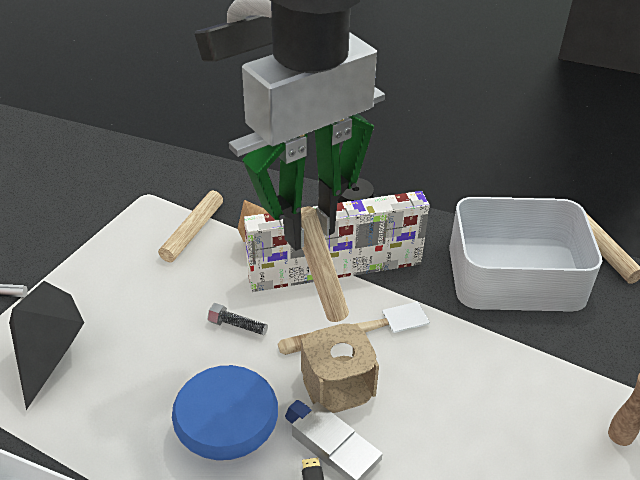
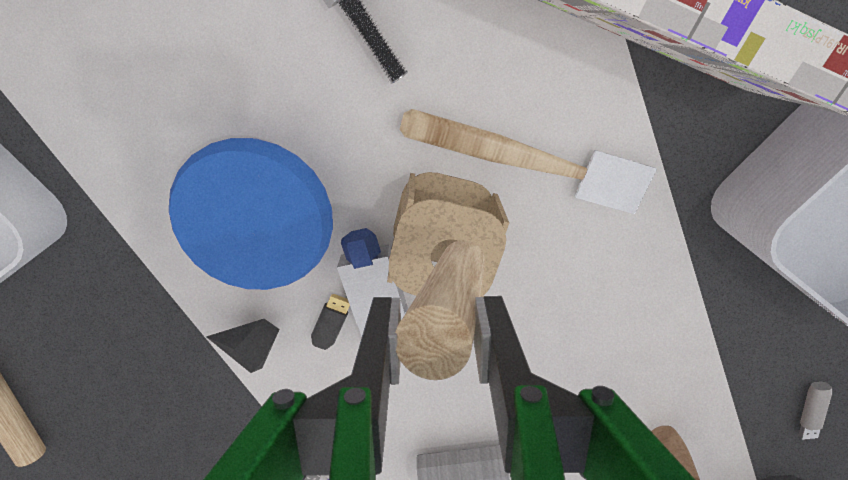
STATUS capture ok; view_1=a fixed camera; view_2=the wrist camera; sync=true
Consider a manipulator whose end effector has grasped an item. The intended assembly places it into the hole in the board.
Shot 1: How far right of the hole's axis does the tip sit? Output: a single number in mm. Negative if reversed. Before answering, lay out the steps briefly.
Tip at (337, 314), hole at (342, 351)
Gap along the axis ≈ 32.7 mm
Pushed straight in, it lands at (336, 338)
Its miss has a component of 6.6 px left
Scale that way ≈ 1.12 px/mm
Offset = 6.6 / 1.12 = 5.9 mm
So: -5.9
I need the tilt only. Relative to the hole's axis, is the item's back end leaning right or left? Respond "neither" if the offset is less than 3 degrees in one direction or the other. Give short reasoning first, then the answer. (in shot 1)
Tip at (337, 314)
50 mm back along its center line: (322, 269)
If it were straight, that would be at (339, 273)
The difference has a component of 17.2 px left
At about 1.2 px/mm, that's 17.2 / 1.2 = 14.3 mm
Its back end leans asin(14.3 / 50) = 17° that way, so its tip points right
So: left
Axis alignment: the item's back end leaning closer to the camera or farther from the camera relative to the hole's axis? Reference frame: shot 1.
farther
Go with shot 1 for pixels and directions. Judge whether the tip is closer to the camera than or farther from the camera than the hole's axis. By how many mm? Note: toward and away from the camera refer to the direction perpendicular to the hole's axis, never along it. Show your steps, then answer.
Shot 1: tip at (337, 314), hole at (342, 351)
Shot 2: tip at (463, 261), hole at (450, 258)
Let g be the gap along the axis, d the offset away from shot 1's camera, and s the offset to the right in shot 1
s ≈ -5.9 mm
In shot 1 it looks 31.7 mm out along the axis: 0.63 g + 0.77 d + 0.01 s = 31.7
In shot 2 it looks 2.2 mm out along the axis: 0.46 g - 0.63 d + 0.62 s = 2.2
Solving: g = 32.6 mm, d = 14.5 mm
So: 14.5 mm farther
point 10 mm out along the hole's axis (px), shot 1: (343, 343)
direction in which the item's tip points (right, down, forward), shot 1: [0.27, 0.80, 0.54]
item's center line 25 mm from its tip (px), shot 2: (458, 273)
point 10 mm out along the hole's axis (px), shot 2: (451, 266)
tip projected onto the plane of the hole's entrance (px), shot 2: (458, 233)
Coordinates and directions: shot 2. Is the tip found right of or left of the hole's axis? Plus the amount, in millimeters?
6.1 mm right
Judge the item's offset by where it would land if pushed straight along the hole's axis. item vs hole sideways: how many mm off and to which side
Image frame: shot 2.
6.1 mm, right
